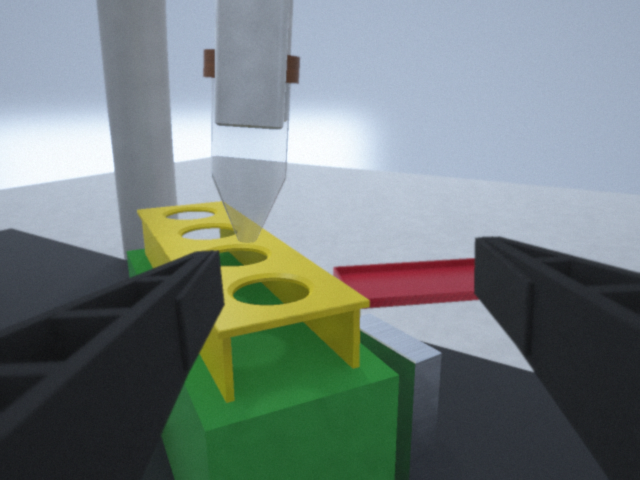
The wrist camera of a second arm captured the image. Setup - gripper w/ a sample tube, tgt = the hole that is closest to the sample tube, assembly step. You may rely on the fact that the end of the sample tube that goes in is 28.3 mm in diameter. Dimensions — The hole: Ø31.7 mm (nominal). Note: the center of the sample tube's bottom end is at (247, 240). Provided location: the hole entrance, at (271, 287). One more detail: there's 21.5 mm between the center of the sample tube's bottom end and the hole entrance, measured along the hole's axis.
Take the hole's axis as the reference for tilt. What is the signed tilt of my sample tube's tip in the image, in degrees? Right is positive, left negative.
-4°

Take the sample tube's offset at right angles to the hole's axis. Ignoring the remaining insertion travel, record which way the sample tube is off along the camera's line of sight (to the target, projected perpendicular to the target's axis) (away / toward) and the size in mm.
Toward, 2 mm

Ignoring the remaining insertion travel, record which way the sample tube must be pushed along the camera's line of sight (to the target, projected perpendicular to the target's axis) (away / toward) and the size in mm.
Away, 2 mm

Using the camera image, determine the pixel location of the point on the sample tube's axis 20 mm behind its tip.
(248, 189)

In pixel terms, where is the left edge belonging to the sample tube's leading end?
(238, 239)

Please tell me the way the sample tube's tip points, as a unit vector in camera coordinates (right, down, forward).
[-0.07, 0.95, 0.29]

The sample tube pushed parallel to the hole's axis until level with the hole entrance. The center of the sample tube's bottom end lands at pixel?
(249, 291)

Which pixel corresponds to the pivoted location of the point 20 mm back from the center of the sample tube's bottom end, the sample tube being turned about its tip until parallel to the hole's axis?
(244, 189)

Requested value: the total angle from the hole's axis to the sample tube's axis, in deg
4
